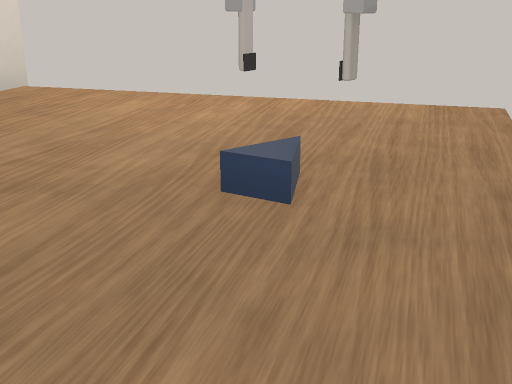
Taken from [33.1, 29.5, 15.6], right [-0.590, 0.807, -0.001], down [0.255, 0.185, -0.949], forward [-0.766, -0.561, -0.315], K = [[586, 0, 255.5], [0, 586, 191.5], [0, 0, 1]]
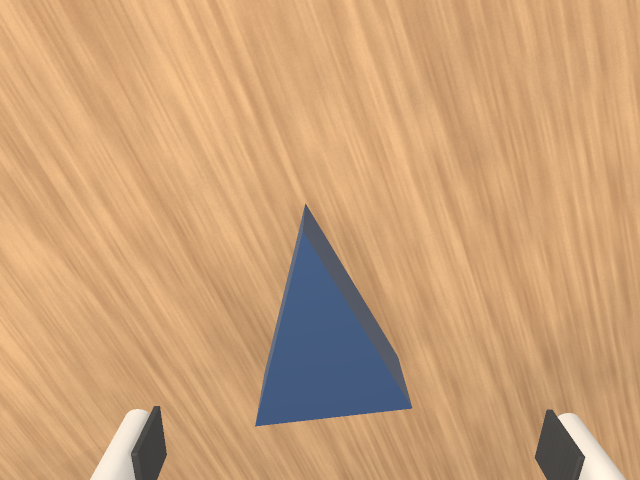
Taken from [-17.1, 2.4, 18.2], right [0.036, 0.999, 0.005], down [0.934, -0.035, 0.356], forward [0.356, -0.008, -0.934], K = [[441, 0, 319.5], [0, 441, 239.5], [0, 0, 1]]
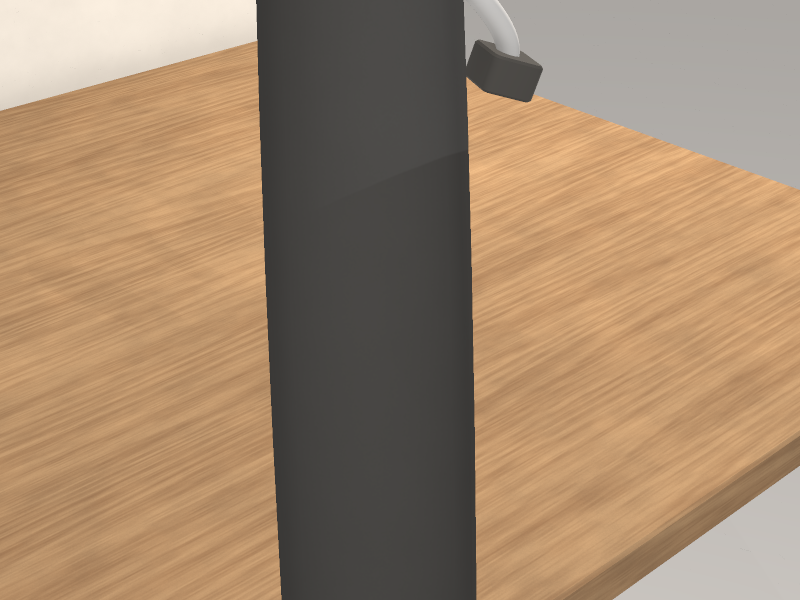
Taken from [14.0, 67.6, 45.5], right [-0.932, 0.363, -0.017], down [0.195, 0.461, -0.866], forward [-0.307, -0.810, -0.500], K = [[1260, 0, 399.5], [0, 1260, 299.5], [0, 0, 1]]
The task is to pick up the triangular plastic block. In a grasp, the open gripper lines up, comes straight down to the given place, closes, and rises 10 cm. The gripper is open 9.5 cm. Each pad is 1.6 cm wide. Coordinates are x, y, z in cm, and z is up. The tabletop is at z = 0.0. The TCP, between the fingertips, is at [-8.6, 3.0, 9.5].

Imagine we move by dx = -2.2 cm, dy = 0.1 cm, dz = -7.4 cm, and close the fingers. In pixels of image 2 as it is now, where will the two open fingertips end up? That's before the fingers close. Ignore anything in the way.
[218, 241] and [460, 244]

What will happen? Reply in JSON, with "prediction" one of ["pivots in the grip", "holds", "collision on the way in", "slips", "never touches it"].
{"prediction": "holds"}
